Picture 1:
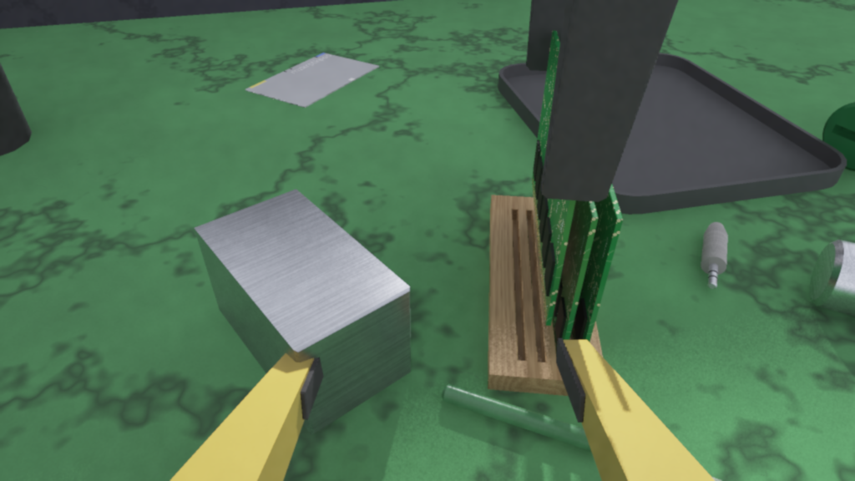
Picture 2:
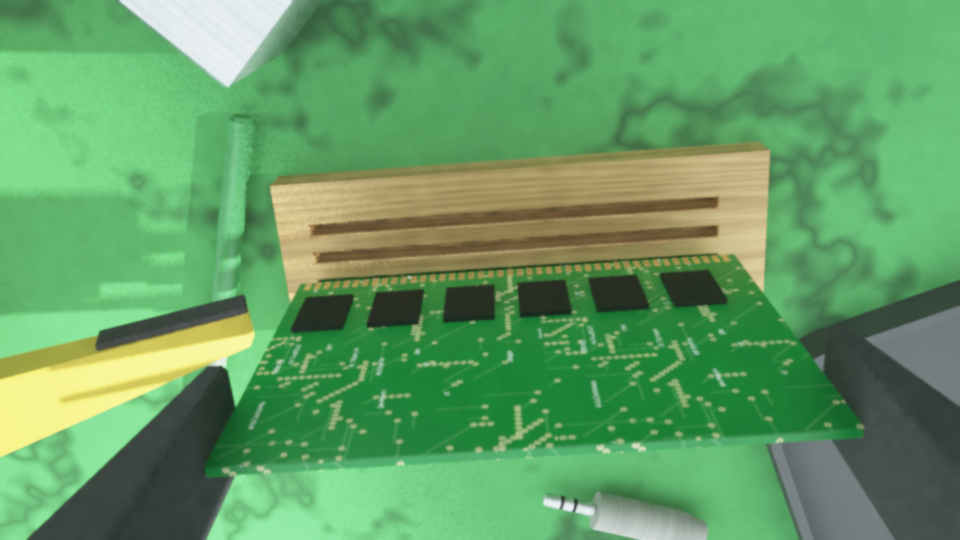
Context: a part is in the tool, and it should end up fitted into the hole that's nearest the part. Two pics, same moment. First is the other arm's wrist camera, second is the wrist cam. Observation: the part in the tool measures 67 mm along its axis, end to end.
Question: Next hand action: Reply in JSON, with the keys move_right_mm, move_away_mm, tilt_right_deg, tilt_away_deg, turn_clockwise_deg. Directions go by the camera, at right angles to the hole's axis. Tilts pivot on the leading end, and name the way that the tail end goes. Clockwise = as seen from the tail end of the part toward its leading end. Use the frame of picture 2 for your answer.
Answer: {"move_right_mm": 0.0, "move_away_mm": 0.1, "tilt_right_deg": 0, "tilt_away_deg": 0, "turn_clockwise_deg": 0}
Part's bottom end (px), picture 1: [539, 241]
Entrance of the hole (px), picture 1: [534, 273]
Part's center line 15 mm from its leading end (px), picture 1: [544, 209]
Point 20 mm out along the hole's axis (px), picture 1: [541, 234]
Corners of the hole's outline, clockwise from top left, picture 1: [526, 211], [532, 211], [545, 359], [537, 358]
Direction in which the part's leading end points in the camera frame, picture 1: [0.00, 0.80, 0.61]
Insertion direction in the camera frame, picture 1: [-0.01, 0.79, 0.61]
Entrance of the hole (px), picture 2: [513, 245]
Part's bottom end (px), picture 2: [515, 272]
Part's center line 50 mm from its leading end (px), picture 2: [525, 392]
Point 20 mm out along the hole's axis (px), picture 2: [515, 278]
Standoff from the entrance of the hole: 16.6 mm
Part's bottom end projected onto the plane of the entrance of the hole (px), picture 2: [513, 244]
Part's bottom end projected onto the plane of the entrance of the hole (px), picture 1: [534, 273]
